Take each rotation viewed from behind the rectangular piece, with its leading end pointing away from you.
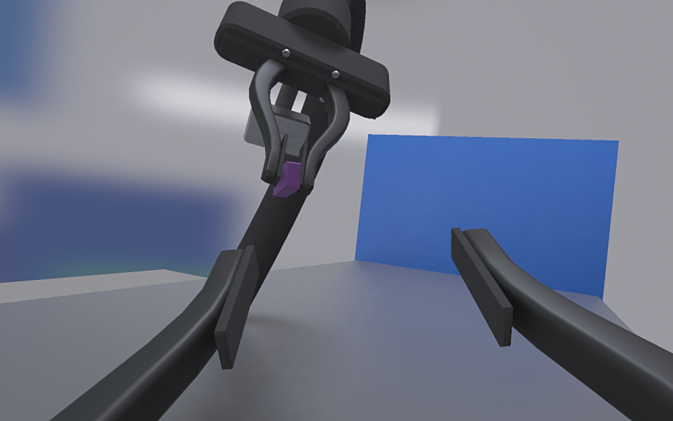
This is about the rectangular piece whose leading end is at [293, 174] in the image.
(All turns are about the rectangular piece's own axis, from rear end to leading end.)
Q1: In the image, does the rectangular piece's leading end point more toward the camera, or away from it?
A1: toward
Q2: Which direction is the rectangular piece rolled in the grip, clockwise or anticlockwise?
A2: clockwise
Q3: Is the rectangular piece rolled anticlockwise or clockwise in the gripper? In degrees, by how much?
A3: clockwise, 12°
